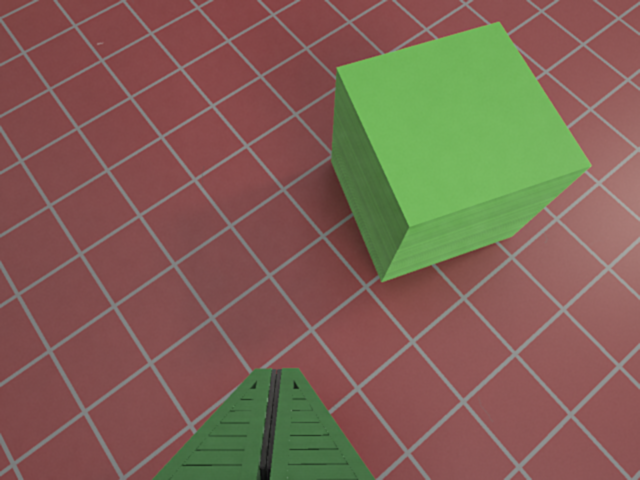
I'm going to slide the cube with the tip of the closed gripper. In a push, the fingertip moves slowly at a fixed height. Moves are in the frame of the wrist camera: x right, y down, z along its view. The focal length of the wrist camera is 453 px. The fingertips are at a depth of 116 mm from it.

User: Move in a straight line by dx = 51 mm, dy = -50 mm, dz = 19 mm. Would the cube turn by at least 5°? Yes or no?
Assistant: Yes
